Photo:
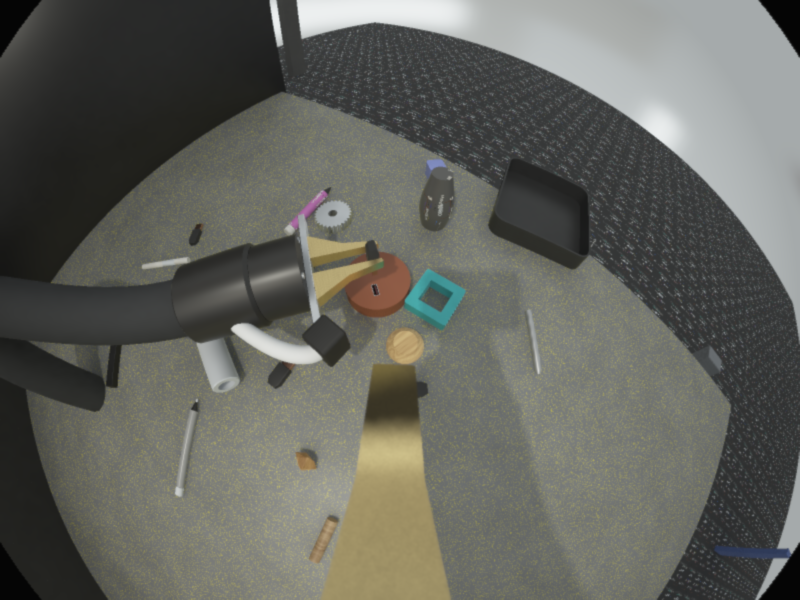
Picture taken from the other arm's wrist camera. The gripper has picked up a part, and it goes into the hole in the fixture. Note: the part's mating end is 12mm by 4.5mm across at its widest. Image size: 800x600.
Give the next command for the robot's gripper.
It's lined up and straight, so push it straight in.

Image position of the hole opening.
(375, 289)

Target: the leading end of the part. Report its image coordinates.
(373, 269)

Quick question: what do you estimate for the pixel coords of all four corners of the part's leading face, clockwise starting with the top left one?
(369, 264), (374, 263), (377, 274), (372, 275)

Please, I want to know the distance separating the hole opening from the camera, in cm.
29.3 cm

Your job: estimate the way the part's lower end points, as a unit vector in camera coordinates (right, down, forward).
[-0.04, 0.44, 0.90]

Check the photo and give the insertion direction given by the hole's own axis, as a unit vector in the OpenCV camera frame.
[-0.04, 0.44, 0.90]

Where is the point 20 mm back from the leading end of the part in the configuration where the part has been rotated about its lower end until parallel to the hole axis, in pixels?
(372, 257)
